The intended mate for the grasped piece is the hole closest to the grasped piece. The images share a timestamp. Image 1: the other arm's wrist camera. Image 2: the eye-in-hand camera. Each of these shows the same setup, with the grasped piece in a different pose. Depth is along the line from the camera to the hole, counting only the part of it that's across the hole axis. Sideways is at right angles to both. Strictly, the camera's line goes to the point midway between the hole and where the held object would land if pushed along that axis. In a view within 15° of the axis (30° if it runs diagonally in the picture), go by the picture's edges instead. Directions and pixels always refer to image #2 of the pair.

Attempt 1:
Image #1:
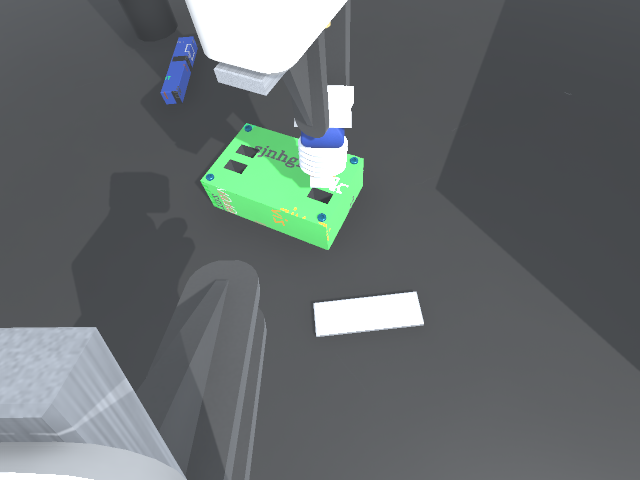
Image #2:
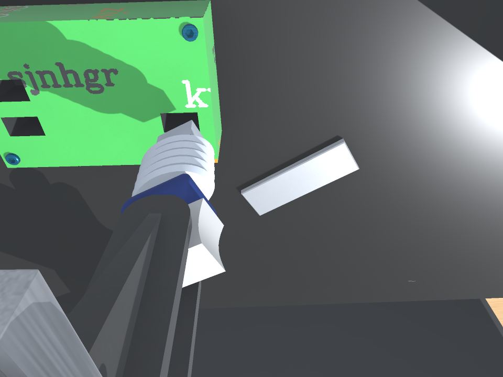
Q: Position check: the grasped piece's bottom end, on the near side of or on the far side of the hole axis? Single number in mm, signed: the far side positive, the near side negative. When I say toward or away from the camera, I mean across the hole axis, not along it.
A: -2.1
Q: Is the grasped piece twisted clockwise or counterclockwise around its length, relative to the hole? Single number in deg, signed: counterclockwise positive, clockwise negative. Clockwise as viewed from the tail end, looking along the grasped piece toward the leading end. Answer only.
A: 24
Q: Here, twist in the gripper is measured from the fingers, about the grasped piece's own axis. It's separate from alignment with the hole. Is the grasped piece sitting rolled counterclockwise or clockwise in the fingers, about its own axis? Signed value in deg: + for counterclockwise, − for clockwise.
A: 25
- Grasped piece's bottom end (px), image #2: (181, 136)

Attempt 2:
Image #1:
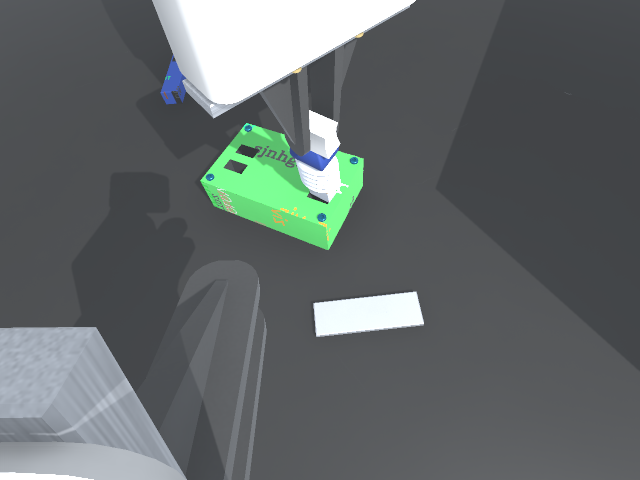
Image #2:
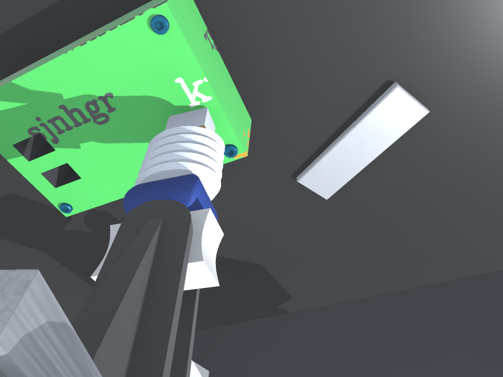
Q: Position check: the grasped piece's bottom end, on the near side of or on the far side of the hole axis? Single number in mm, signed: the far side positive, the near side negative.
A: -2.7
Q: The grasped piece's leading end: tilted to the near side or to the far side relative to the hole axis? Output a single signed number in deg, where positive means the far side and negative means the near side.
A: -4
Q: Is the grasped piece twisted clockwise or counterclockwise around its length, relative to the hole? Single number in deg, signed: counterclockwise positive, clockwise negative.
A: -9
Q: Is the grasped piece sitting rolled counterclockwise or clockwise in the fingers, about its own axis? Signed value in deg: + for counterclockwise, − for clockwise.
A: 14
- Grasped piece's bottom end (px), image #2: (192, 120)

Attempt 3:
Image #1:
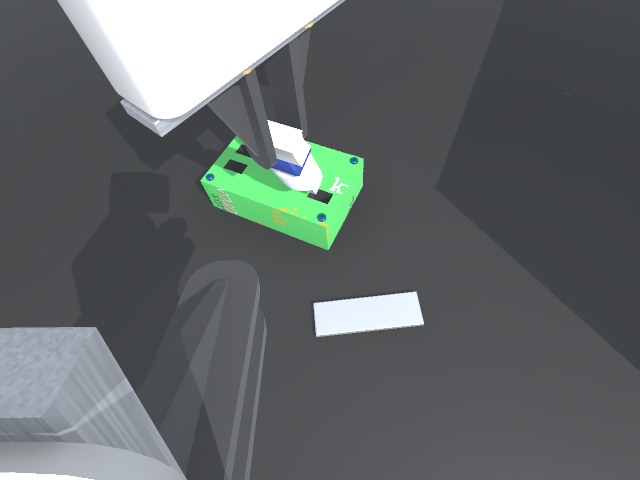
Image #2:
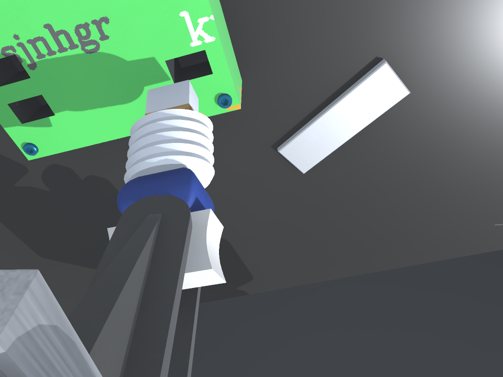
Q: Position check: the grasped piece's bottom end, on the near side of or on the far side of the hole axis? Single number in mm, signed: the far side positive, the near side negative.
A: 6.8
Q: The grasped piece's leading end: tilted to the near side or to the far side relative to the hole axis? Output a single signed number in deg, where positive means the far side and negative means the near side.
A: -16
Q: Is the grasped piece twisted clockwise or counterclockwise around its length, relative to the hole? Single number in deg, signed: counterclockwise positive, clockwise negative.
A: -1
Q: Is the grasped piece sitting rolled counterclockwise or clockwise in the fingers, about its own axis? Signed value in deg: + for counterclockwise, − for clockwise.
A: 14
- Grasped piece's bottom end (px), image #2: (173, 93)

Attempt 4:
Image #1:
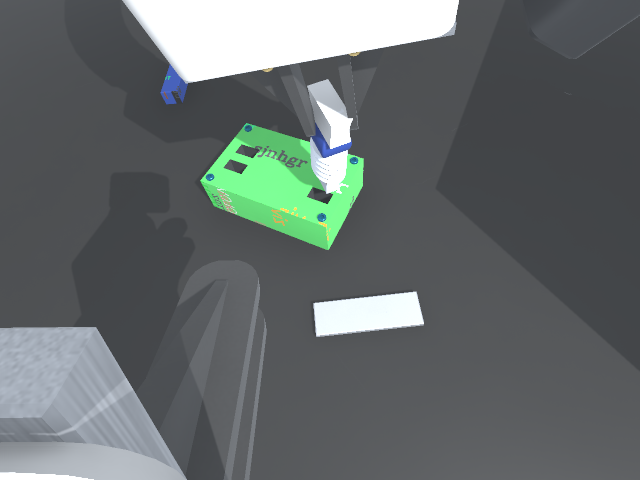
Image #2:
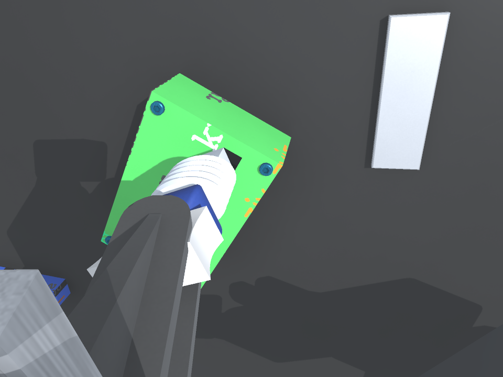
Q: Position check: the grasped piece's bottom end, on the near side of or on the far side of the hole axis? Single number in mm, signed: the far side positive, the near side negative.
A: -3.5
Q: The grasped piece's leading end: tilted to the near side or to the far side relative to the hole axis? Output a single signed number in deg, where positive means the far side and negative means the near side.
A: 6
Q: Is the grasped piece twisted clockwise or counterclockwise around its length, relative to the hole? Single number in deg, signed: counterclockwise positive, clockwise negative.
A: -40
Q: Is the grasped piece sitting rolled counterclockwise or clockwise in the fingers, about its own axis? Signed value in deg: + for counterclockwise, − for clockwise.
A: 22
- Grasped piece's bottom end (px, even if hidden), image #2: (211, 162)

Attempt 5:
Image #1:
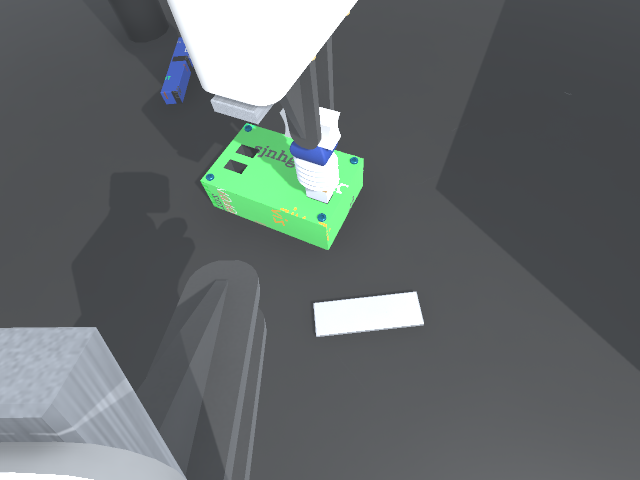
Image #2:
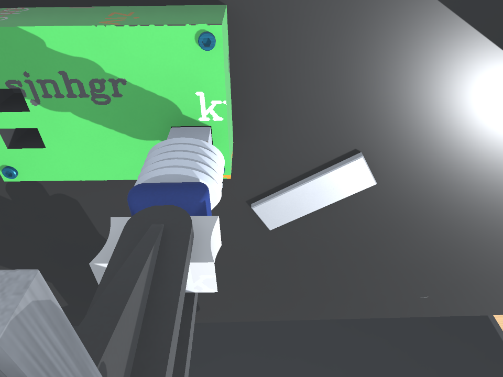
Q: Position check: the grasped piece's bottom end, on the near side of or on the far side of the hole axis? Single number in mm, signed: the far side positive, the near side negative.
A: 0.0
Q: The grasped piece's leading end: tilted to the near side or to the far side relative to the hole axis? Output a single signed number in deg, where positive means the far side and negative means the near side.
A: 0
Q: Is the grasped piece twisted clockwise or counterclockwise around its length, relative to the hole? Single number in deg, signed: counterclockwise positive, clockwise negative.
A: 0
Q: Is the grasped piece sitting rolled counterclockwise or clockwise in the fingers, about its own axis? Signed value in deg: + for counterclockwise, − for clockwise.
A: 0
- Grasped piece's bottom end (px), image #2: (192, 136)

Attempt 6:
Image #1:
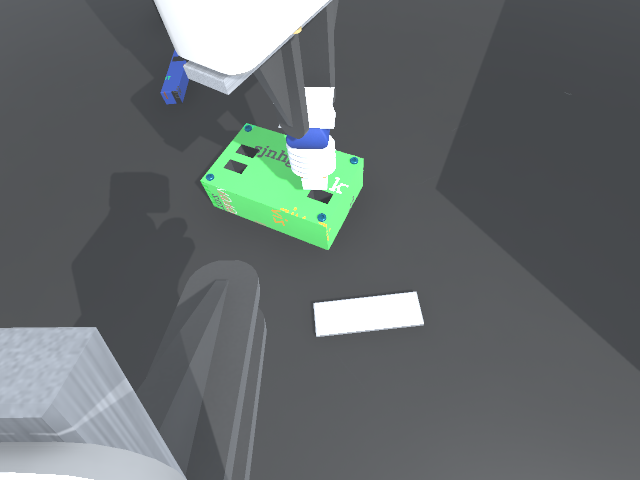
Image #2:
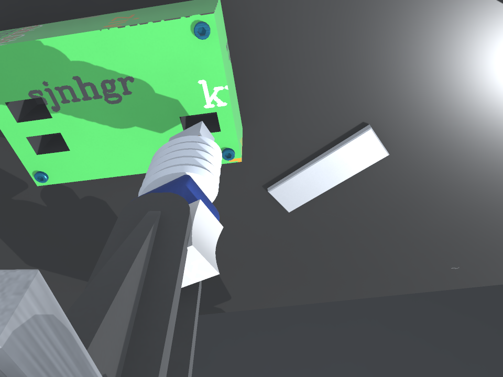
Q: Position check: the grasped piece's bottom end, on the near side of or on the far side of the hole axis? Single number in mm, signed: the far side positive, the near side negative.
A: 1.0
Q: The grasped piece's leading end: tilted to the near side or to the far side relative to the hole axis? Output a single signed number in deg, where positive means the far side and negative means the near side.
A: 0
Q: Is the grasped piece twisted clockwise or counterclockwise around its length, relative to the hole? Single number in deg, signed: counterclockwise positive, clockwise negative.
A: 21
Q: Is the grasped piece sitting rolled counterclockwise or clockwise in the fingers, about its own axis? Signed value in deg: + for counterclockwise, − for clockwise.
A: 28
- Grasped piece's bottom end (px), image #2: (192, 137)
